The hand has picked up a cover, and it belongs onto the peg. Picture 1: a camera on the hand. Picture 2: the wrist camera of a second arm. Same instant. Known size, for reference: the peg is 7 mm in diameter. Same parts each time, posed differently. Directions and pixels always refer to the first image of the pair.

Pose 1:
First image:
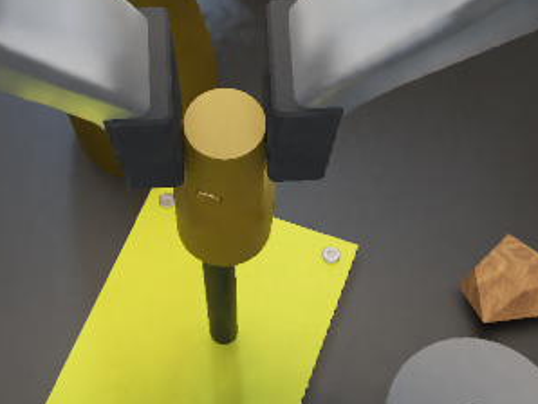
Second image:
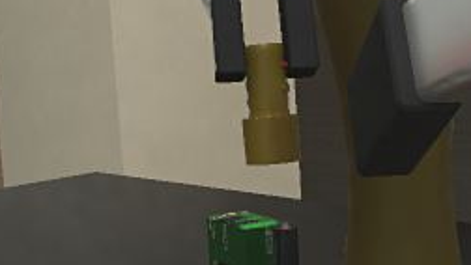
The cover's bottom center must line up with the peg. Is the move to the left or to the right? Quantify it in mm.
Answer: 1.5 mm left
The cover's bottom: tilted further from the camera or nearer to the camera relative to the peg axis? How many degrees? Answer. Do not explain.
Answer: 4.4° further
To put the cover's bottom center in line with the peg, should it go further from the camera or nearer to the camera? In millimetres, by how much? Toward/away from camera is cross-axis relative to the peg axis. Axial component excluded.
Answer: 7.4 mm further
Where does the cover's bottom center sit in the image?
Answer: [224, 223]
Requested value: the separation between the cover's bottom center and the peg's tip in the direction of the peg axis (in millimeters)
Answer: 16.6

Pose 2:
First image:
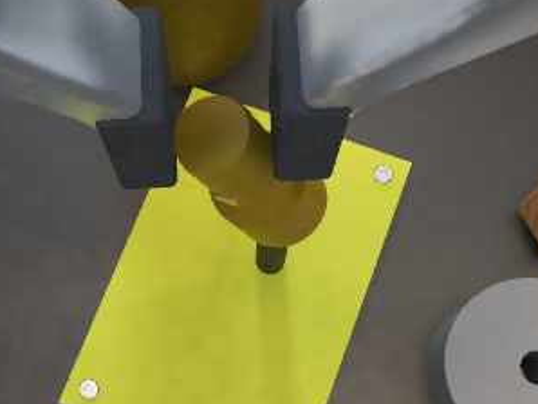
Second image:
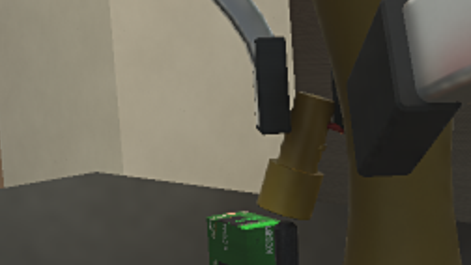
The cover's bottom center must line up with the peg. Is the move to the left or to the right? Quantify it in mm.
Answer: 0.5 mm left
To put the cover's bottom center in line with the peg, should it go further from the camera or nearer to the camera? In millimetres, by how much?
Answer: 2.2 mm further
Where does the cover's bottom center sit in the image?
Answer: [281, 201]
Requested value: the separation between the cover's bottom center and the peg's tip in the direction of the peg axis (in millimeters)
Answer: 2.8

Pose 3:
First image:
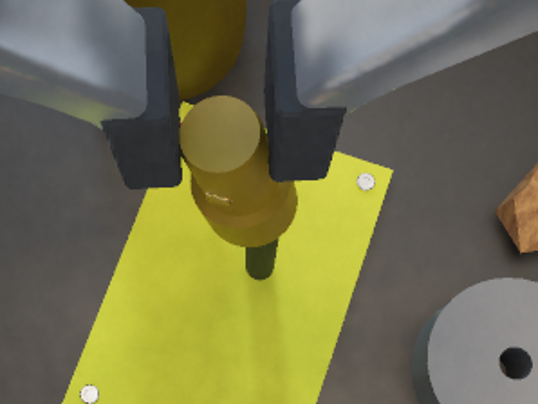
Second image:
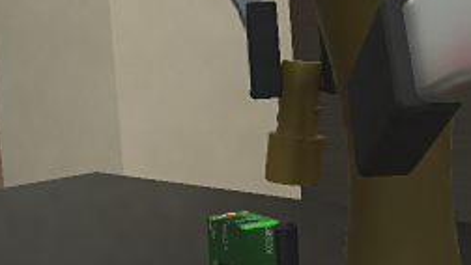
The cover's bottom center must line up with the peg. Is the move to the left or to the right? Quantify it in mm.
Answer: 2.7 mm right
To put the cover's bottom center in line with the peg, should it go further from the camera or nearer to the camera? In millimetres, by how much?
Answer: 2.9 mm further
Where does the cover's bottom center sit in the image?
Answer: [250, 202]
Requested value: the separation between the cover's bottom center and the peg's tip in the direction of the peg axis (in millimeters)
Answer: 11.4

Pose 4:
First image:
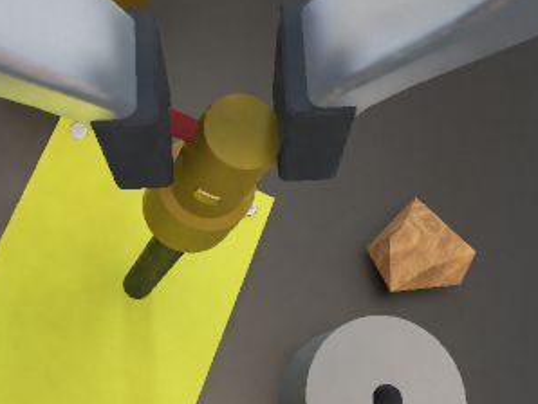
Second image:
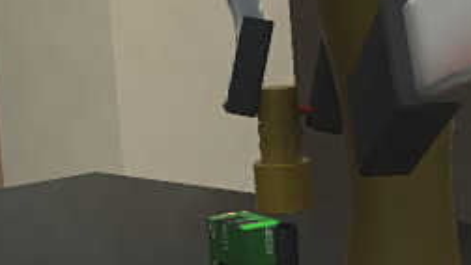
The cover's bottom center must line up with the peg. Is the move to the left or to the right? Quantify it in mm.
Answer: 0.1 mm right
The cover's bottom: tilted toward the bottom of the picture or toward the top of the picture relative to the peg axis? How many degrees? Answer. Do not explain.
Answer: 1.9° down
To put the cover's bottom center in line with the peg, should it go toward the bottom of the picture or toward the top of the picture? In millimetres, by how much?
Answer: 1.7 mm down
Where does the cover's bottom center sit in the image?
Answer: [188, 208]
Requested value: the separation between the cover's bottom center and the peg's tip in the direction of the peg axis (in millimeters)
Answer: 4.5

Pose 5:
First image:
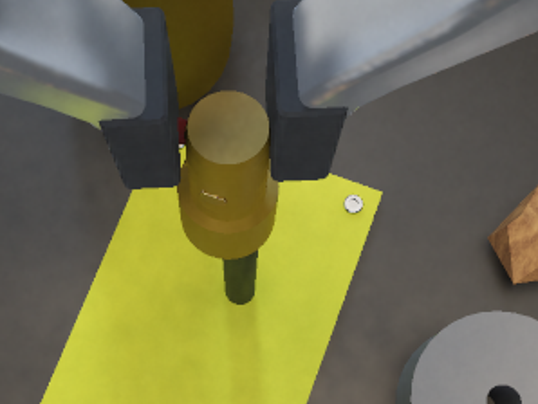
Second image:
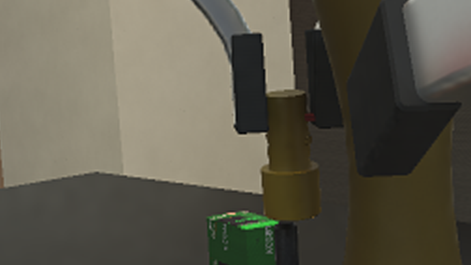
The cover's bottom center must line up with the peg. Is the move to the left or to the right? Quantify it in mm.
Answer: 2.1 mm right
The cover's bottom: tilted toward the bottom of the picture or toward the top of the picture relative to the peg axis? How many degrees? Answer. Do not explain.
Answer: 5.5° down
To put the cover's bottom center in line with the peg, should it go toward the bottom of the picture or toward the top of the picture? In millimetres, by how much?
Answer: 2.7 mm down
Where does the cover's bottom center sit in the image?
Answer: [227, 215]
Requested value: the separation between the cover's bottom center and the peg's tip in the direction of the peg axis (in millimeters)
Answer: 3.0

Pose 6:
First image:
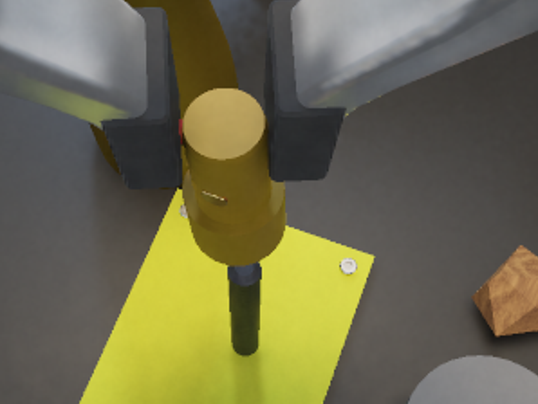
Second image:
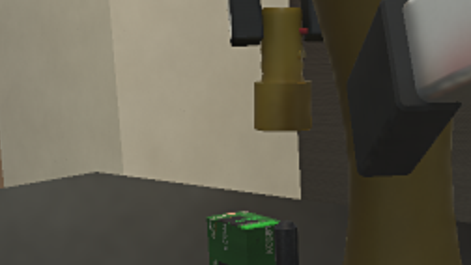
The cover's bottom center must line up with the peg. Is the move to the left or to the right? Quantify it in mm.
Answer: 1.0 mm right
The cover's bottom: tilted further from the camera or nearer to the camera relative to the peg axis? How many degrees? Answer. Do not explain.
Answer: 0.1° further
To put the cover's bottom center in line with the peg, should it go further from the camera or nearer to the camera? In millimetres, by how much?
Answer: 2.0 mm further
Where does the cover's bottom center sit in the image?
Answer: [238, 222]
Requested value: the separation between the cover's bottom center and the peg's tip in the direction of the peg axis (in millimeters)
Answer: 26.9
